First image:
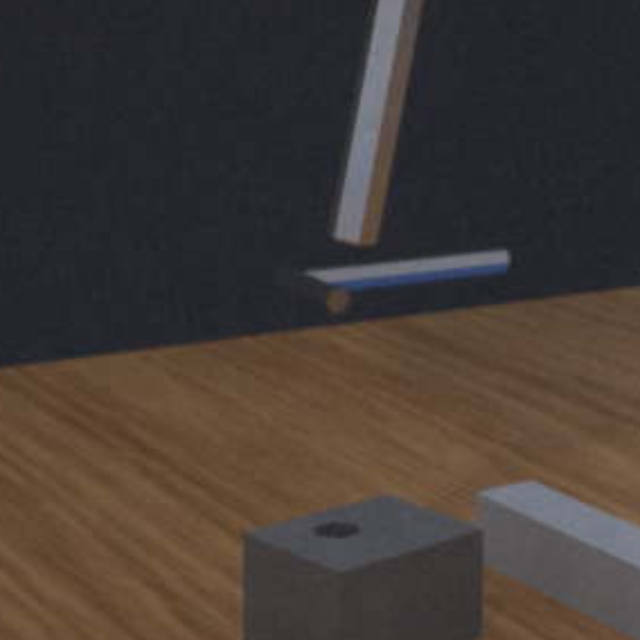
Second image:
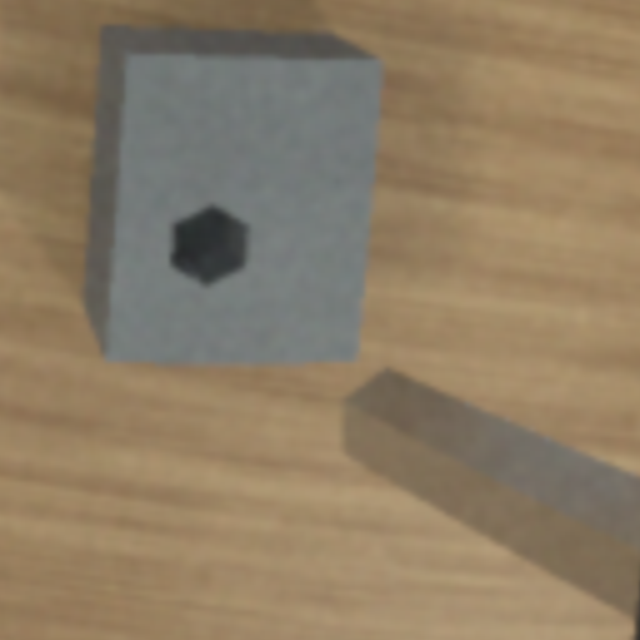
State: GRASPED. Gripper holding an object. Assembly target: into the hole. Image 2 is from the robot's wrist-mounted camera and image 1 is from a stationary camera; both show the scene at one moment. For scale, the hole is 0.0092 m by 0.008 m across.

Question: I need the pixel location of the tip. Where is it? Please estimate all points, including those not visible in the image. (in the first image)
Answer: (351, 240)

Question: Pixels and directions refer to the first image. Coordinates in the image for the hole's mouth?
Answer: (336, 530)

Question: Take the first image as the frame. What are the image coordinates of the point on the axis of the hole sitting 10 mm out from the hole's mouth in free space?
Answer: (337, 477)

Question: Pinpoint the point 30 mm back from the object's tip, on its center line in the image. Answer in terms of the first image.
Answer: (384, 70)

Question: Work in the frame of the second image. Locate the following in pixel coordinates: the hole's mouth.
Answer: (209, 245)

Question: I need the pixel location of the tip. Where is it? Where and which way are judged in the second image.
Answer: (385, 419)

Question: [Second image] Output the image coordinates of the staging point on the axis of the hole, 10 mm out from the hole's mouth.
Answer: (228, 271)

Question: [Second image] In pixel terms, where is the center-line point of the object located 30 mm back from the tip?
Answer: (580, 516)

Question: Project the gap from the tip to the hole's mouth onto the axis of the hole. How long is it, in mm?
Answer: 54.0 mm

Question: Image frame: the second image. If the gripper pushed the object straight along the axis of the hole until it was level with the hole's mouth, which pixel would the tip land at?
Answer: (243, 245)

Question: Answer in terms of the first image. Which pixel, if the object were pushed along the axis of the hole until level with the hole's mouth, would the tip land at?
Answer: (349, 535)

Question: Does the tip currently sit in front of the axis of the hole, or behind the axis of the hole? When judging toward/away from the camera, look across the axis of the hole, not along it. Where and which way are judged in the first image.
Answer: In front

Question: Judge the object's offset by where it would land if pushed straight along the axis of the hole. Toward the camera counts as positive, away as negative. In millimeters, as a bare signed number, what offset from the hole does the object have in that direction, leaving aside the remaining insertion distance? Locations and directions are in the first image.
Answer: 2.7

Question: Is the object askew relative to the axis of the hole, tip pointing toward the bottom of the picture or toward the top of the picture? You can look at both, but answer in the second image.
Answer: Down
